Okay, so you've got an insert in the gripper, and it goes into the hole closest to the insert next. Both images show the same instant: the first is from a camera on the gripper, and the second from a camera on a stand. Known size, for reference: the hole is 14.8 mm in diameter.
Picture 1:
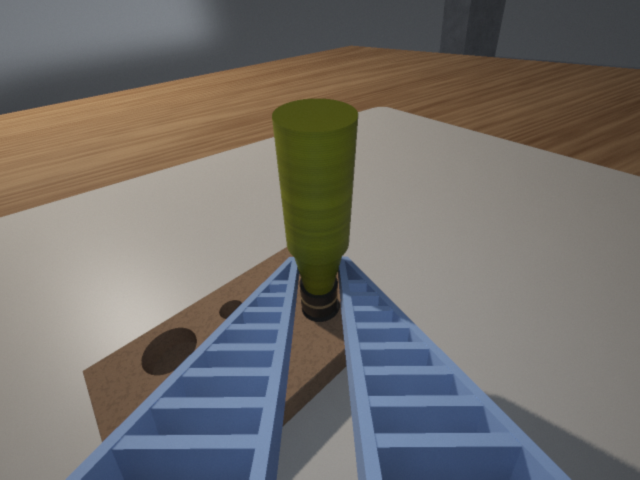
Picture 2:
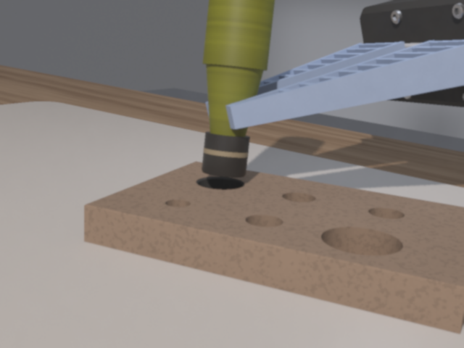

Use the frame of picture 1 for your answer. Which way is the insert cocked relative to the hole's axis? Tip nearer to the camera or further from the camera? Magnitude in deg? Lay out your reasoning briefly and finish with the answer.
Tip at (319, 303)
50 mm back along its center line: (317, 203)
If it were straight, that would be at (301, 195)
The difference has a component of 9.0 px nearer to the camera
At about 1.64 px/mm, that's 9.0 / 1.64 = 5.5 mm
Its upper end leans asin(5.5 / 50) = 6° that way, so its tip points further from the camera
So: 6 degrees further
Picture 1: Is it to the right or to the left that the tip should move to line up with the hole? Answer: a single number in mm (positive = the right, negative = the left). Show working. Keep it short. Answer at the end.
Tip at (319, 303), hole at (320, 306)
Gap along the axis ≈ 3.0 mm
Pushed straight in, it lands at (319, 308)
Its miss has a component of 1.0 px to the left
Scale that way ≈ 2.42 px/mm
Offset = 1.0 / 2.42 = 0.4 mm
So: 0.4
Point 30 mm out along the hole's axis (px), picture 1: (311, 250)
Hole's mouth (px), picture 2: (220, 182)
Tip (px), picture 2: (223, 174)
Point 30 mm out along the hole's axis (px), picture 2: (225, 91)
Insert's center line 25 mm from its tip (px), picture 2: (231, 96)
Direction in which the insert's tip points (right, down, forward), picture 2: [-0.11, 0.99, 0.13]
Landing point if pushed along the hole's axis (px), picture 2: (223, 183)
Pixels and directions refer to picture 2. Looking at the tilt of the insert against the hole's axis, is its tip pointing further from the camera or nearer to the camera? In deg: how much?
7 degrees nearer
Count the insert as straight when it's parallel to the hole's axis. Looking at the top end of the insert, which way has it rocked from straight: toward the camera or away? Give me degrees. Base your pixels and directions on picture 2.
Away from the camera, 7°
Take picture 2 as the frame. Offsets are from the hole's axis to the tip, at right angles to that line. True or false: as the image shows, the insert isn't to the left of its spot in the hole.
True
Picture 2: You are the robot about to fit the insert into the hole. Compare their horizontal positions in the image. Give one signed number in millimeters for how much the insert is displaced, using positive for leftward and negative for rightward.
-0.9 mm
